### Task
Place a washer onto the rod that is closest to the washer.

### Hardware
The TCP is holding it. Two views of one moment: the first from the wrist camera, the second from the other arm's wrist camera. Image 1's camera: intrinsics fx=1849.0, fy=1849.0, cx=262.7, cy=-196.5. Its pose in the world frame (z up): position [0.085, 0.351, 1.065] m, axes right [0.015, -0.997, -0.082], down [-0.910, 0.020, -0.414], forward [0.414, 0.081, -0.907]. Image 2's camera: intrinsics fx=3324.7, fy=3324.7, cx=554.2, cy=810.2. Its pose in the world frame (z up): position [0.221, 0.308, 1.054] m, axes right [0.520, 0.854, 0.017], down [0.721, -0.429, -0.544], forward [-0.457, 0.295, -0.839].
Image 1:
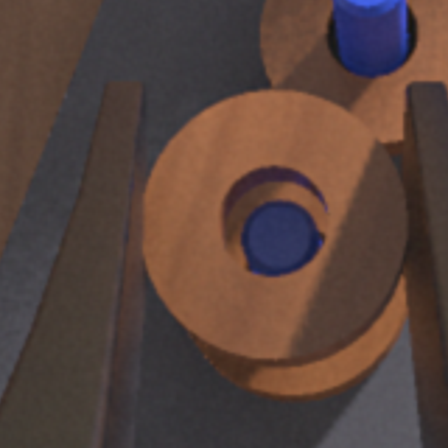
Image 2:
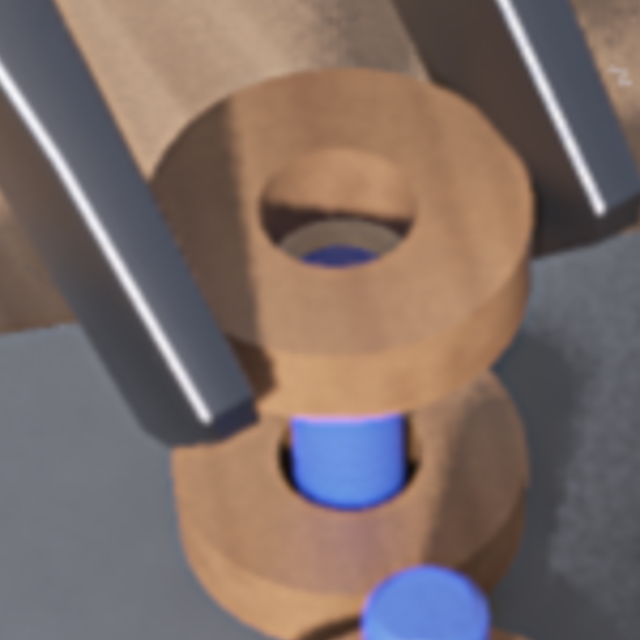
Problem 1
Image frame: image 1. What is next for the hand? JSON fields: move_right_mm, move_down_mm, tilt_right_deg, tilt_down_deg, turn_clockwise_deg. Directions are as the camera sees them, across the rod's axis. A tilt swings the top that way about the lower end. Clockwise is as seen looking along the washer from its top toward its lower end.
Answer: {"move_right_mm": 0.1, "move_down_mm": 0.1, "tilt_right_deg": 0, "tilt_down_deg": 0, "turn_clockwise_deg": 0}
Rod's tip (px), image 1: [279, 236]
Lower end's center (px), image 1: [278, 234]
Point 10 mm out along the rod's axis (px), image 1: [269, 209]
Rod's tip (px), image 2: [340, 279]
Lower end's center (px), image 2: [342, 277]
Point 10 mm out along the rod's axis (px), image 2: [332, 145]
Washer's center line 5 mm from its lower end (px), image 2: [338, 212]
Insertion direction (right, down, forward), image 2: [-0.02, 0.54, 0.84]
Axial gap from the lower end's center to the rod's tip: 0.2 mm
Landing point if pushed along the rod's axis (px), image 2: [342, 280]
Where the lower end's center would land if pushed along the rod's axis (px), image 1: [278, 235]
